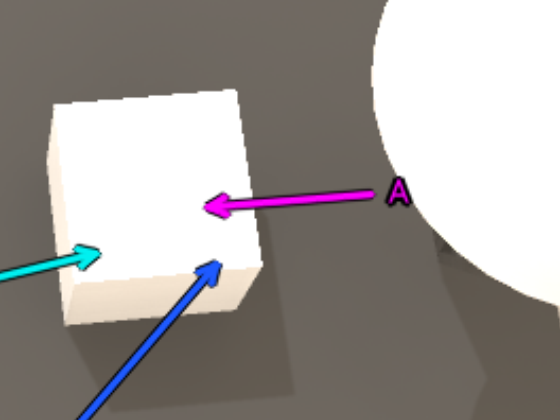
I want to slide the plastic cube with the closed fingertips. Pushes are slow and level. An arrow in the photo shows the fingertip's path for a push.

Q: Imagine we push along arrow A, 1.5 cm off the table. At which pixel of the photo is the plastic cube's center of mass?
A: (147, 210)

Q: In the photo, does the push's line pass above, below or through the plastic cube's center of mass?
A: Through it

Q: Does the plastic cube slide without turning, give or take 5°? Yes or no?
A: Yes
